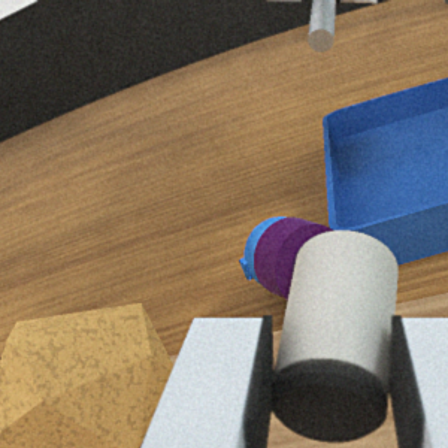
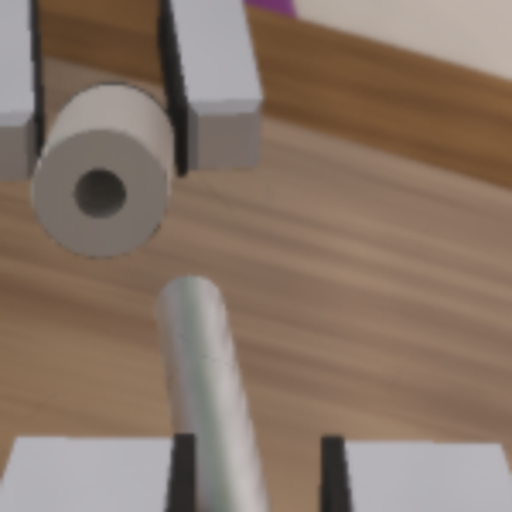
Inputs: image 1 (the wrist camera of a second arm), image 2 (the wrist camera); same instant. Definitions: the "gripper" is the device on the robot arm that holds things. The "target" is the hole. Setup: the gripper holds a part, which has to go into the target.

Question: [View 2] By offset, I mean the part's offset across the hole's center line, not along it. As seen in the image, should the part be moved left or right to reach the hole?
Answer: Left

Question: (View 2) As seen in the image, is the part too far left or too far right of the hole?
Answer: Too far right

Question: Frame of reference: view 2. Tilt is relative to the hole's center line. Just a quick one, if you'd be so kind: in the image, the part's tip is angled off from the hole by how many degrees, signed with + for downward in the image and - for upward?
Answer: -5°

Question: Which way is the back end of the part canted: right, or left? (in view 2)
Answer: It's canted right.

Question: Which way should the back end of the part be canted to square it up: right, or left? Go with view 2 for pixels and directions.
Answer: It should be canted left.

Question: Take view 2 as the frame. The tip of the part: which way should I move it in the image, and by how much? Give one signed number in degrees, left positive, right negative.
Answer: -5°

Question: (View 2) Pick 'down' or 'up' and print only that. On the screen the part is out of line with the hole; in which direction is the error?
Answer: up

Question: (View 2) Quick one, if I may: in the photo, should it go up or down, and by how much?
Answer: Down, 7.2 mm

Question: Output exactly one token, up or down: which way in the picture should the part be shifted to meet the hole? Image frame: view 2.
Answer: down
